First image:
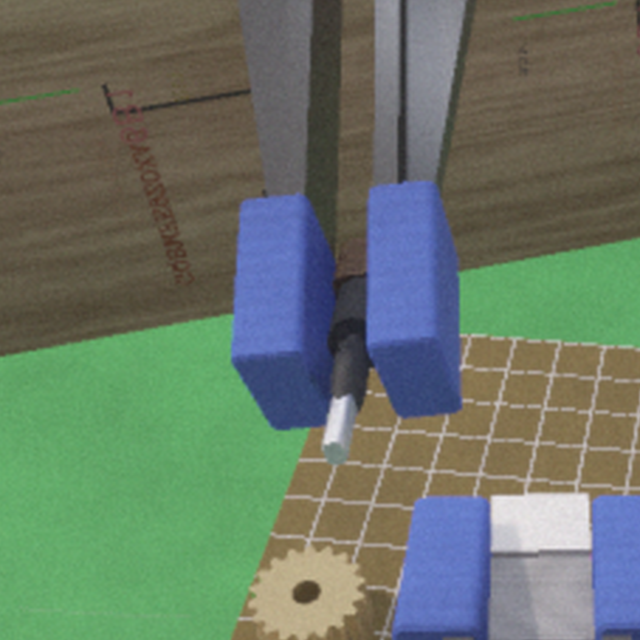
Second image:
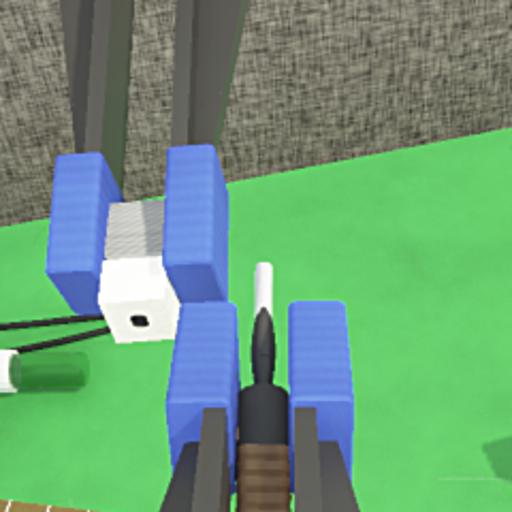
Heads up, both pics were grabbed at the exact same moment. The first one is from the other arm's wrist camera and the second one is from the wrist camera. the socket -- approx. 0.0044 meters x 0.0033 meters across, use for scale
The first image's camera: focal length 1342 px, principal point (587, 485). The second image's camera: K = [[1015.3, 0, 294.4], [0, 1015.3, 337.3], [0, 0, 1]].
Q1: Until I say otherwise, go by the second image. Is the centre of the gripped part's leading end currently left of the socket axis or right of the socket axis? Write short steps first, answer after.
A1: Tip at (263, 268), socket at (139, 321)
Gap along the axis ≈ 0.6 mm
Pushed straight in, it lands at (263, 265)
Its miss has a component of 121.2 px right
Scale that way ≈ 5.46 px/mm
Offset = 121.2 / 5.46 = 22.2 mm
So: right
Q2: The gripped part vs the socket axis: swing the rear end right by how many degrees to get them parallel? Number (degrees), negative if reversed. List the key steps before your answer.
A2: Tip at (263, 268)
30 mm back along its center line: (263, 422)
If it were straight, that would be at (263, 415)
The difference has a component of 0.8 px right
At about 6.19 px/mm, that's 0.8 / 6.19 = 0.1 mm
Its rear end leans asin(0.1 / 30) = 0° that way
So: 0
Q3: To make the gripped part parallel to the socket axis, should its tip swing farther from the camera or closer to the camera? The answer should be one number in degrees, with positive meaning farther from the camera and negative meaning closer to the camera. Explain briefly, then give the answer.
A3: If it were straight, the gripped part would be seen about 52° from end-on
It's seen about 56° from end-on
Its rear end leans 56 - 52 = 4° farther from the camera, so its tip points closer to the camera
So: 4
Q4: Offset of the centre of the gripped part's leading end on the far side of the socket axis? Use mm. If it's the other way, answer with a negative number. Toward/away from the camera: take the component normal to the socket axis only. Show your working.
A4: The second image: tip at (263, 268), socket at (139, 321)
The first image: tip at (334, 453), socket at (541, 531)
Let g be the gap along the axis, d the offset away from the second image's camera, and s the offset to the right in the second image
s ≈ 22.2 mm
In the second image it looks -11.2 mm out along the axis: 0.82 g + 0.57 d - 0.04 s = -11.2
In the first image it looks 10.0 mm out along the axis: 0.71 g - 0.69 d - 0.16 s = 10.0
Solving: g = 0.6 mm, d = -19.0 mm
So: -19.0
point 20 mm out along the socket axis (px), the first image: (540, 432)
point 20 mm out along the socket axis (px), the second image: (132, 412)
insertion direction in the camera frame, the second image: [-0.02, -0.83, 0.56]
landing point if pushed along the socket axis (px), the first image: (334, 457)
